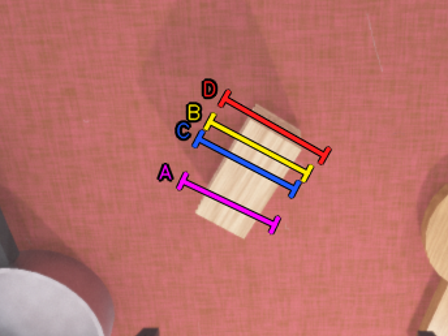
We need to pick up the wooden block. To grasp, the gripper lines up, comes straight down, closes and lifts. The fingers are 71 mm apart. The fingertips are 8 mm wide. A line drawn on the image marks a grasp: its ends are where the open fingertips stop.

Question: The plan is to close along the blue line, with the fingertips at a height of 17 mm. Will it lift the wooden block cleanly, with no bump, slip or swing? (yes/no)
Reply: yes
